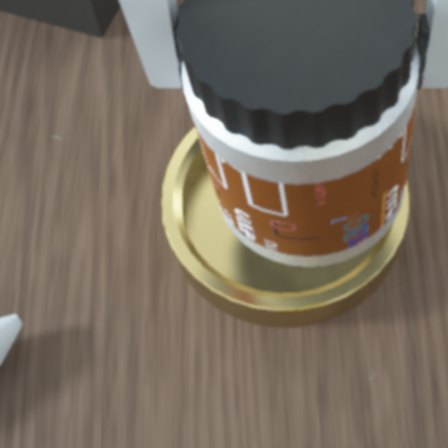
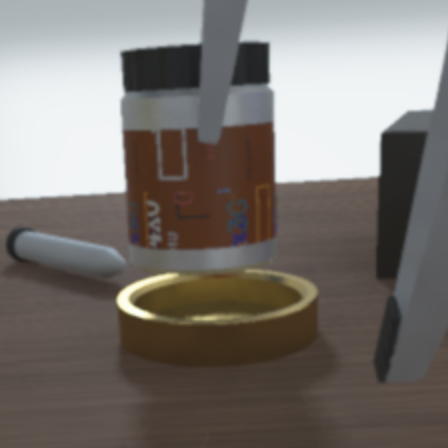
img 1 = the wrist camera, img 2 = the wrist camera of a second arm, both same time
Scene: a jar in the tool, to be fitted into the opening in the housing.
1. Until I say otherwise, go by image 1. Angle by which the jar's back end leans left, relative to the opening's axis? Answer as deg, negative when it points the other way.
3.1

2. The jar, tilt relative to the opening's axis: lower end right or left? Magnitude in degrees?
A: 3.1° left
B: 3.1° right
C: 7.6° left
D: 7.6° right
B

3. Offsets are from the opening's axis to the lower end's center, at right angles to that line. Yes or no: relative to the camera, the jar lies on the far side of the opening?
No

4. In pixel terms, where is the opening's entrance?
(285, 192)

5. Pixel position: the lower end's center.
(311, 183)

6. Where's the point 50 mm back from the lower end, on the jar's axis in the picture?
(300, 65)

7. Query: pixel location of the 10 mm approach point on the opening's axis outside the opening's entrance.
(284, 174)

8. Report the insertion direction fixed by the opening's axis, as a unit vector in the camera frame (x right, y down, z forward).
[0.00, 0.57, 0.82]

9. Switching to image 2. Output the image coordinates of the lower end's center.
(203, 262)

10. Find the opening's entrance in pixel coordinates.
(216, 293)

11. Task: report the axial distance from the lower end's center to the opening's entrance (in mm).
12.7 mm

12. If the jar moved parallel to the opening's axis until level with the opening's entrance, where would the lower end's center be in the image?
(205, 299)

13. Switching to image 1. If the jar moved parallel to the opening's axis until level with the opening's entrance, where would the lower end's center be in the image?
(310, 205)

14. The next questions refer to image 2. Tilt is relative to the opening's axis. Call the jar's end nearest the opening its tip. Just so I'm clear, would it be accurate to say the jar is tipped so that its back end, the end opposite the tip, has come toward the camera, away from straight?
No

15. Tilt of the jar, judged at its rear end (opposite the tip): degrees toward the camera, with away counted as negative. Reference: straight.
-3.1°

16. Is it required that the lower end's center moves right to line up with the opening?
yes

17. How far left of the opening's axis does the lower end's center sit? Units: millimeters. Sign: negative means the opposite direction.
4.1
